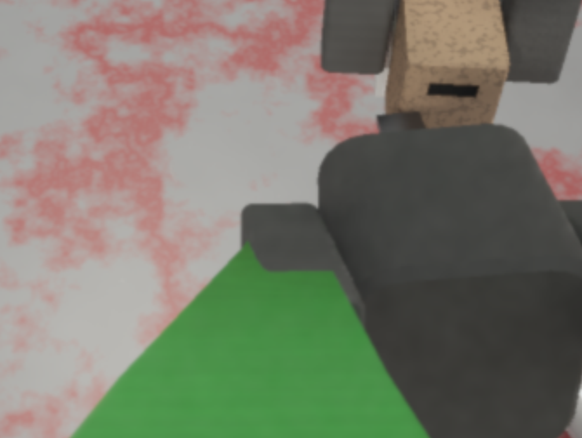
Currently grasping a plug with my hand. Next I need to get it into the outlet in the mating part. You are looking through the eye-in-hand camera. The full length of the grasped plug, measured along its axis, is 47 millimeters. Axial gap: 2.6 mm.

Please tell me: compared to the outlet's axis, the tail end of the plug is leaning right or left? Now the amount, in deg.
8.6° right
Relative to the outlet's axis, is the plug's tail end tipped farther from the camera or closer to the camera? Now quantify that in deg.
10.6° closer
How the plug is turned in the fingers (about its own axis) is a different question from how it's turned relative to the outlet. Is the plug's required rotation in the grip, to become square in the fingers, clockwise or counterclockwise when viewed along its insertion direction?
Clockwise
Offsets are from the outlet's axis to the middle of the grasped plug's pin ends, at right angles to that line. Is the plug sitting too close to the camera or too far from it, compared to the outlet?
Too far
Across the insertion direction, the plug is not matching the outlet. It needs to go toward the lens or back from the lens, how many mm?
Toward the lens, 2.6 mm.
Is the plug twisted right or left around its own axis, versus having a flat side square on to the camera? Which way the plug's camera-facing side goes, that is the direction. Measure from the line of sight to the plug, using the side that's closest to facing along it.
right
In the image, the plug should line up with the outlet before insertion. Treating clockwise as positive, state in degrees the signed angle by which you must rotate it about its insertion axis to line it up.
+5.1°
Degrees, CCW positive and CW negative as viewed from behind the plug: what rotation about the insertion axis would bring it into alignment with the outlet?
-5.1°
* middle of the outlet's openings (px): (444, 123)
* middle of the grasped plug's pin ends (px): (395, 152)
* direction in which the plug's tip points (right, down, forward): [0.00, -0.61, 0.79]
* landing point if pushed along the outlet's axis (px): (395, 140)
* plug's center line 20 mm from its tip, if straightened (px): (400, 253)
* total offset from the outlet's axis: 7.9 mm
